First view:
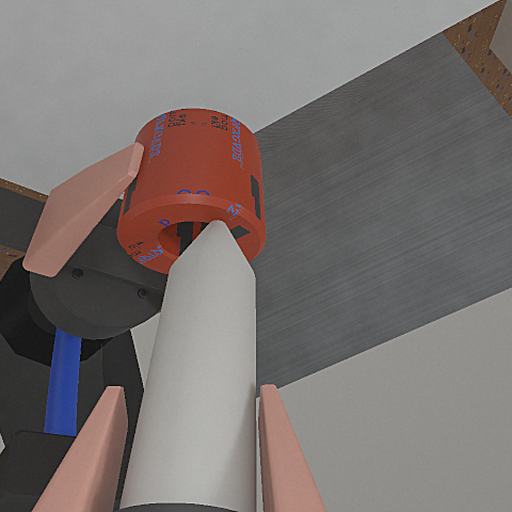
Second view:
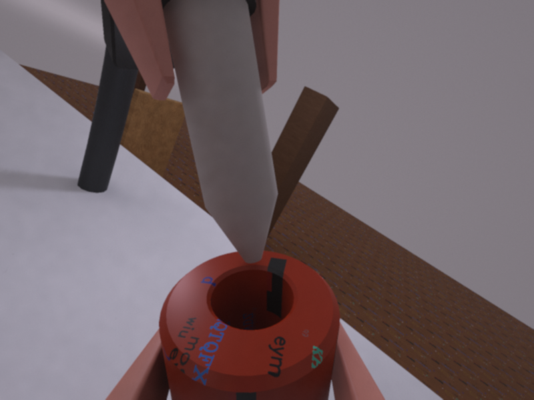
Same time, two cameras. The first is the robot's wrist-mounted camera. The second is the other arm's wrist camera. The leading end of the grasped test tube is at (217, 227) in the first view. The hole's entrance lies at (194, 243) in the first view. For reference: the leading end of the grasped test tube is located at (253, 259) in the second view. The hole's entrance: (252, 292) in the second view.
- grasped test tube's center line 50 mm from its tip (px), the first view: (203, 368)
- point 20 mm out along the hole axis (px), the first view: (191, 295)
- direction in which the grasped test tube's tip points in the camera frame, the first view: [0.03, -0.59, 0.81]
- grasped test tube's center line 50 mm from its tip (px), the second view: (226, 119)
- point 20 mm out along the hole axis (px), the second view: (252, 237)
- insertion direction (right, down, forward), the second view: [-0.02, 0.93, 0.37]
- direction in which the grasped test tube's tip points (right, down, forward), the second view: [0.16, 0.97, 0.21]
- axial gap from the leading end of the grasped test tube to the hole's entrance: 1.6 mm
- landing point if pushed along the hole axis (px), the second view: (253, 262)
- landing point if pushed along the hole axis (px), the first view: (217, 223)
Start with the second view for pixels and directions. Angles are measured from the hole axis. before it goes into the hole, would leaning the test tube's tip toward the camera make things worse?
yes
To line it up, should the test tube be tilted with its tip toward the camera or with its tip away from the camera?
Tilt it 10° with its tip away from the camera.
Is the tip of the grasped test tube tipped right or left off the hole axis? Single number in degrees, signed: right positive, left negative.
10
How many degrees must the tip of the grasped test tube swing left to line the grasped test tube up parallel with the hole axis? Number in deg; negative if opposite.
10
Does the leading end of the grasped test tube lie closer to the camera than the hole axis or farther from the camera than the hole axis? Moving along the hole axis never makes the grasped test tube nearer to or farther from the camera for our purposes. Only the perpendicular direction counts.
farther
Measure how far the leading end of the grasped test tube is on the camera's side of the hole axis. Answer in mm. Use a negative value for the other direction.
-15.4
